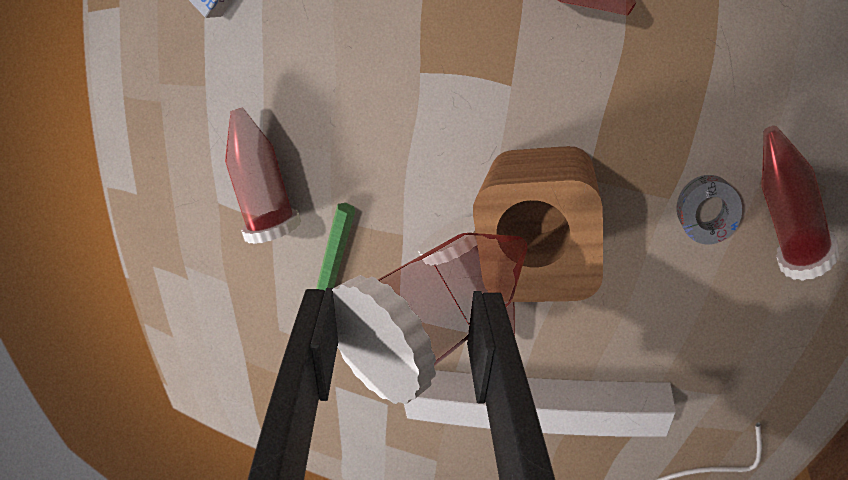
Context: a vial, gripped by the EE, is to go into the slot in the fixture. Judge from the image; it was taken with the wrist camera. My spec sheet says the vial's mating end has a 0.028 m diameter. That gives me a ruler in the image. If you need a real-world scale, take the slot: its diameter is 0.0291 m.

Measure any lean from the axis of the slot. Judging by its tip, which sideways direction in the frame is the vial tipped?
Right
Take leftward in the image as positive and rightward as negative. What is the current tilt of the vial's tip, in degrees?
-26°
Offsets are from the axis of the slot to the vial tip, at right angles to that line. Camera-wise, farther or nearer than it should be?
Nearer
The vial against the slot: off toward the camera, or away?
toward the camera
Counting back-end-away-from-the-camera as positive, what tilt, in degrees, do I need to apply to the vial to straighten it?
-2 degrees
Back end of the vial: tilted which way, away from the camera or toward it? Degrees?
Away from the camera, 2°
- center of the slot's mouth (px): (533, 235)
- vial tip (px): (519, 245)
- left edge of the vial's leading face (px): (511, 241)
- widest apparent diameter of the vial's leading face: 19 px
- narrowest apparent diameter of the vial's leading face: 15 px
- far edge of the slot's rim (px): (527, 266)
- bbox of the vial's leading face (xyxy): [510, 236, 527, 254]
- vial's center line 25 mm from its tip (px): (478, 273)
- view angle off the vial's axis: 39°
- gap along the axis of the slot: 14 mm
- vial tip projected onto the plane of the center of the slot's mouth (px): (522, 228)
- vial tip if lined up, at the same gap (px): (530, 252)
